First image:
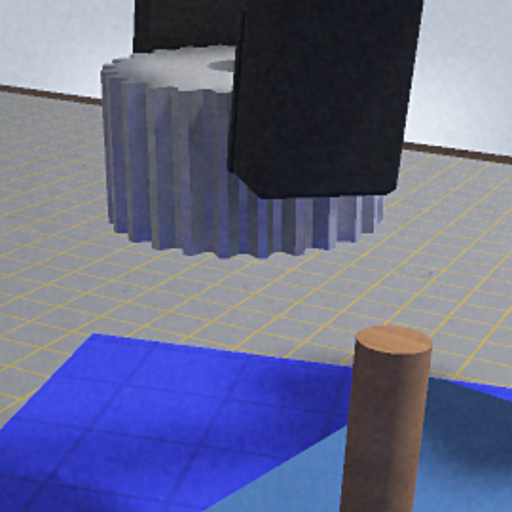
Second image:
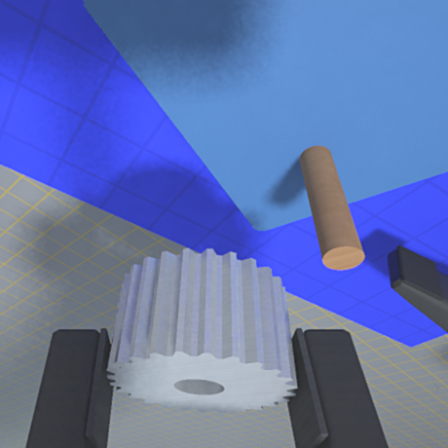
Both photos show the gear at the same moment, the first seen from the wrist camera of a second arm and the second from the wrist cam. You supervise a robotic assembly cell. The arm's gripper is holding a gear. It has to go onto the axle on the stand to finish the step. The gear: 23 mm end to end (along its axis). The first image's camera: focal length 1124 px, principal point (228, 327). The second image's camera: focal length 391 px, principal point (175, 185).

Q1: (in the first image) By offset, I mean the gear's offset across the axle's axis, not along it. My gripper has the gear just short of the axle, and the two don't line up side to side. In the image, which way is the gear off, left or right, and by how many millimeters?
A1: Left, 22.3 mm
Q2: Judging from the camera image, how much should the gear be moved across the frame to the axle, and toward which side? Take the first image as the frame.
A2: 22.3 mm toward the right
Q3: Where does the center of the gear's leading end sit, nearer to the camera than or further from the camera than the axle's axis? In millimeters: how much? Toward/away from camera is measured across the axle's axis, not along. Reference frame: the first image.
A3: Further, 28.5 mm
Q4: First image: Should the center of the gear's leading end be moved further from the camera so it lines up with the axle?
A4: No
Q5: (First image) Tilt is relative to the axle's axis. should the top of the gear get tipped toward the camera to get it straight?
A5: no
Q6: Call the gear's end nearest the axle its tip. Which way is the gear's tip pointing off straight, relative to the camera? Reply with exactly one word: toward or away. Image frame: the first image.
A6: away
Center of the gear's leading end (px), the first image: (245, 214)
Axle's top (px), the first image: (394, 339)
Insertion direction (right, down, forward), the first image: [-0.05, 0.93, 0.36]
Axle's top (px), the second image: (343, 258)
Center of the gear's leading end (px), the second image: (202, 293)
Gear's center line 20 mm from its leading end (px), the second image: (199, 374)
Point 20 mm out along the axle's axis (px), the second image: (364, 334)
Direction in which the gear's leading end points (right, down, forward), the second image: [0.08, -0.73, 0.68]
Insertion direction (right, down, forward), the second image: [0.08, -0.69, 0.72]
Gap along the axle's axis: 7.6 mm
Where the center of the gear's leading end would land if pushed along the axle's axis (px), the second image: (203, 269)
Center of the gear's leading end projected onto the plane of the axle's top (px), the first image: (243, 261)
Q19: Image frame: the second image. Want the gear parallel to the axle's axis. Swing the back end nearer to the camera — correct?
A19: Yes
